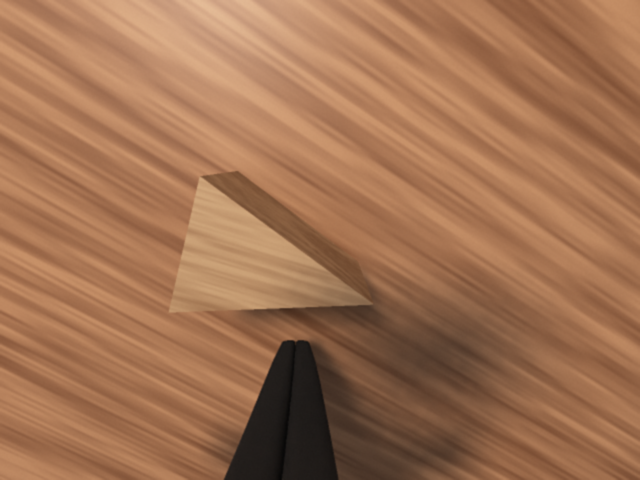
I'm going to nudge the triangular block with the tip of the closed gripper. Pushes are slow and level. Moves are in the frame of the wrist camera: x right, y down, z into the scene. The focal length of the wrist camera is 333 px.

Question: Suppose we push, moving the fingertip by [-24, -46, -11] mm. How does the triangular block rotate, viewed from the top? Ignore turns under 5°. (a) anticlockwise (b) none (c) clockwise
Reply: c

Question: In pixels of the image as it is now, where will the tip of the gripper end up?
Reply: [231, 233]

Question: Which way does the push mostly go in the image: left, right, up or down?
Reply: up

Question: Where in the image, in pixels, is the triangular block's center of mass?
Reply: [261, 248]

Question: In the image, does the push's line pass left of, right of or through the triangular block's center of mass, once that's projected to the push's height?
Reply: Left of it

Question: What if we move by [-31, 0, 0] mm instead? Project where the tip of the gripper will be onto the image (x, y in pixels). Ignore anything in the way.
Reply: [222, 344]

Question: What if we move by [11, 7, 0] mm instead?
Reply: [321, 362]
